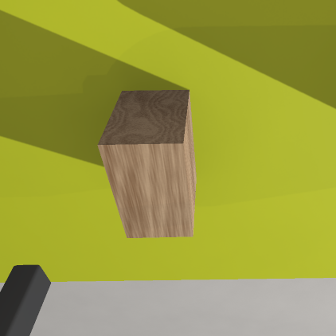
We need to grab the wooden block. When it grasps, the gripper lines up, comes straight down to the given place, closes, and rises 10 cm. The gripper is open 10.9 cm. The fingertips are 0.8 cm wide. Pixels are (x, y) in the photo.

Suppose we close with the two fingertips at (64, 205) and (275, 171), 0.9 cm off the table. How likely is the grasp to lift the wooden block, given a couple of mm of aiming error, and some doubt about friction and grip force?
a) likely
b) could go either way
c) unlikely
b
